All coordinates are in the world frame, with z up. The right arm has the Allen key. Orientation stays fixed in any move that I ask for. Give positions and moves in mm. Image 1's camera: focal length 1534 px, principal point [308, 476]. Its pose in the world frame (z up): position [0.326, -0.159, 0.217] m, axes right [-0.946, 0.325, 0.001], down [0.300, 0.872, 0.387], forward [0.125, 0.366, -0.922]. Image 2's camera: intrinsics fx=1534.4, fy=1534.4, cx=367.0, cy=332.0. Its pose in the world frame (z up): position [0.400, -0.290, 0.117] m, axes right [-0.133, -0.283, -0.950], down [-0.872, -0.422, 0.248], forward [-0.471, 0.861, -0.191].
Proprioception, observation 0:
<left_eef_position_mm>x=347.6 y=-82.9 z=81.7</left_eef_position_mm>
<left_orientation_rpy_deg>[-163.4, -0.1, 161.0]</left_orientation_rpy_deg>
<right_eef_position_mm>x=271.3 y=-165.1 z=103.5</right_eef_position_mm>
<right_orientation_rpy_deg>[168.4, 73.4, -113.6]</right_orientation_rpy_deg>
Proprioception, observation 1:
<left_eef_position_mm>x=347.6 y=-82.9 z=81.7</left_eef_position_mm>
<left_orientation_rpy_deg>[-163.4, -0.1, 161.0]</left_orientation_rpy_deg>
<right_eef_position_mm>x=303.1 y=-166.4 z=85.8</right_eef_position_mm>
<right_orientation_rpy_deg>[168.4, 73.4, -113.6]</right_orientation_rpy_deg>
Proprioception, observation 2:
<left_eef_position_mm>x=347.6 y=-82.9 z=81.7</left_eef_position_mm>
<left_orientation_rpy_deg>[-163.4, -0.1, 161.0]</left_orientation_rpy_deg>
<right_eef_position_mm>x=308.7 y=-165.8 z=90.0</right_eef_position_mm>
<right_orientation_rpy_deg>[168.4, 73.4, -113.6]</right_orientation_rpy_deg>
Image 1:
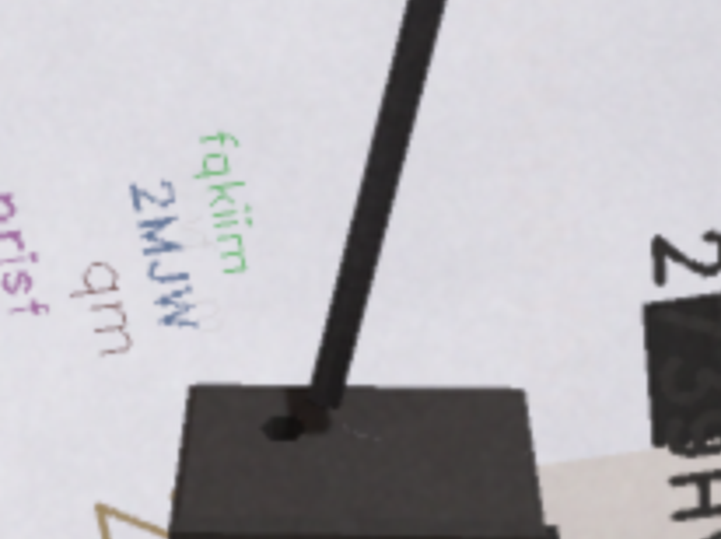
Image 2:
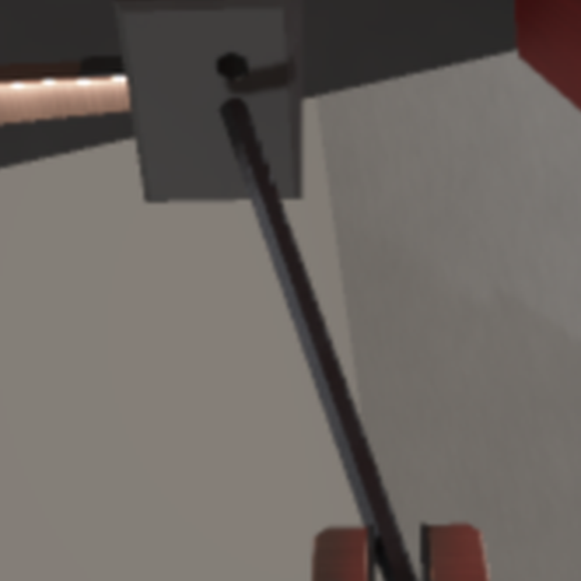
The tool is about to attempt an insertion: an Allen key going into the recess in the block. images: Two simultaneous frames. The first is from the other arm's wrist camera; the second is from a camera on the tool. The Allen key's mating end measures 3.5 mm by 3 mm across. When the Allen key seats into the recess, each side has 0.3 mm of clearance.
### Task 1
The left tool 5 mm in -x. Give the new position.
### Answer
x=342.6 y=-82.9 z=81.7
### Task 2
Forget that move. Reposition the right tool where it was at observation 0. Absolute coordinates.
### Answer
x=271.3 y=-165.1 z=103.5
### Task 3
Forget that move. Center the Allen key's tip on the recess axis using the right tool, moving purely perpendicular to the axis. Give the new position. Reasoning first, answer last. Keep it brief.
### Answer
Now at x=308.7 y=-165.8 z=90.0
Move by x=3.3 y=-1.2 z=-0.2
x: 308.7 + 3.3 = 312.0
y: -165.8 - 1.2 = -167.0
z: 90.0 - 0.2 = 89.8
=> x=312.0 y=-167.0 z=89.8
